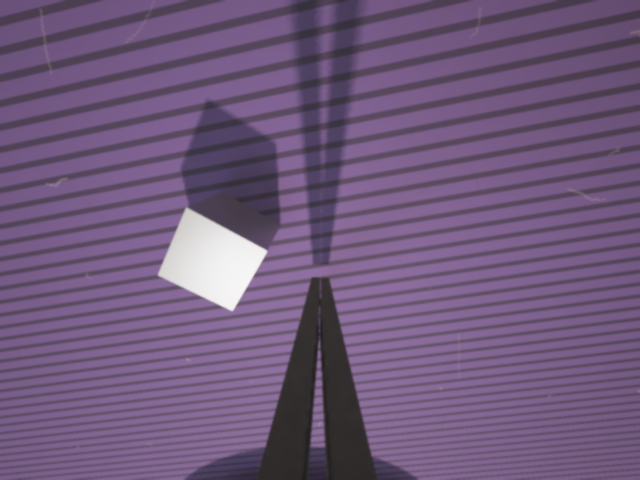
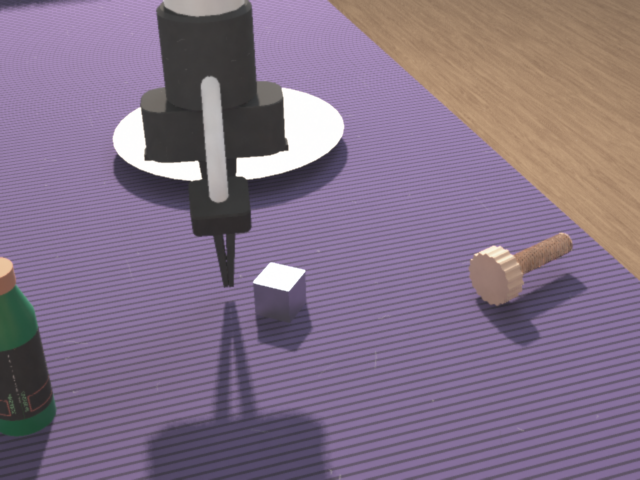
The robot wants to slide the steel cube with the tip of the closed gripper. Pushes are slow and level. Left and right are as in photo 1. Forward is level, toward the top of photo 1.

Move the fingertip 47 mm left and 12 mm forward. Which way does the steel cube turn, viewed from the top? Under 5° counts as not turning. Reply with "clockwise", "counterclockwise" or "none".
clockwise
